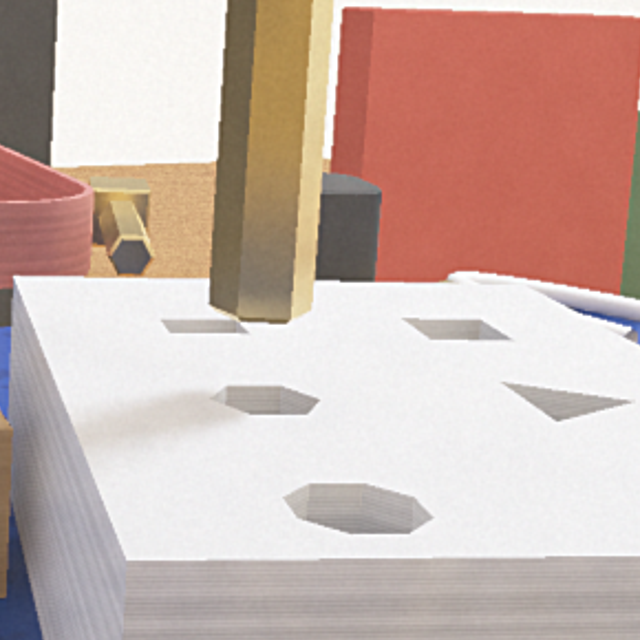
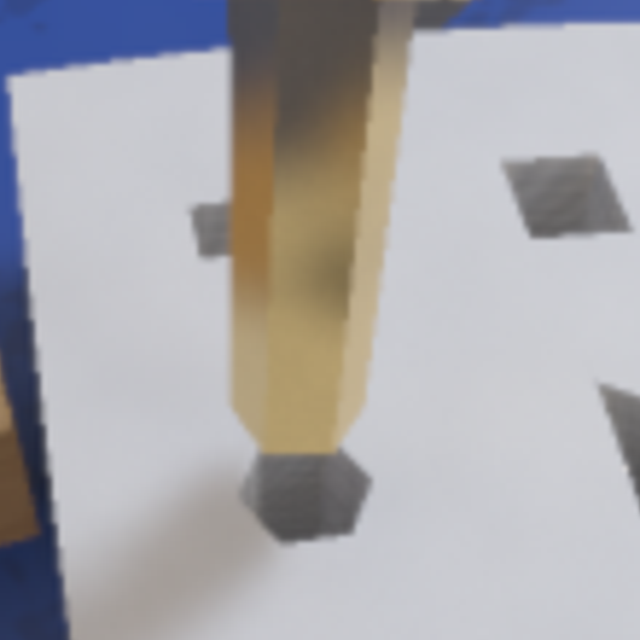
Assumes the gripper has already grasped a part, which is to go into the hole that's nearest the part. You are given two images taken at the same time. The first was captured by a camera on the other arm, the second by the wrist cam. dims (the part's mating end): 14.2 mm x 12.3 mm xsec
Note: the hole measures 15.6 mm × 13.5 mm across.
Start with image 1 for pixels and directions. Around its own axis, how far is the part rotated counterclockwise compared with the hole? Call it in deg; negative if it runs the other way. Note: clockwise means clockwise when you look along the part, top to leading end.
-9
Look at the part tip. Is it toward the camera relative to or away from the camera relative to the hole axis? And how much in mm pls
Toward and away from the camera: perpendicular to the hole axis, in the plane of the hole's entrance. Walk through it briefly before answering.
Image 1: leading end at (259, 314), hole at (265, 399)
Image 2: leading end at (296, 411), hole at (305, 488)
Let g be the gap along the axis, d the offset away from image 1's camera, and s the offset to the right in image 1
s ≈ -1.6 mm
In image 1 it looks 11.4 mm out along the axis: 0.96 g + 0.28 d = 11.4
In image 2 it looks 8.0 mm out along the axis: 0.53 g + 0.85 d - 0.01 s = 8.0
Solving: g = 11.2 mm, d = 2.4 mm
So: Away, 2.4 mm
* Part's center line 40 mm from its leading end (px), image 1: (278, 20)
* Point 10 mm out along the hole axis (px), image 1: (270, 327)
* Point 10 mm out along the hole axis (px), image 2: (309, 437)
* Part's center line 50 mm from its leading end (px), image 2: (319, 49)
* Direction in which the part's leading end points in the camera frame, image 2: [0.00, 0.44, 0.90]
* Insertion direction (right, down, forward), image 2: [0.00, 0.44, 0.90]
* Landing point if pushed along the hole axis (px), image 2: (293, 468)
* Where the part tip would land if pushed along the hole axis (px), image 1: (254, 393)
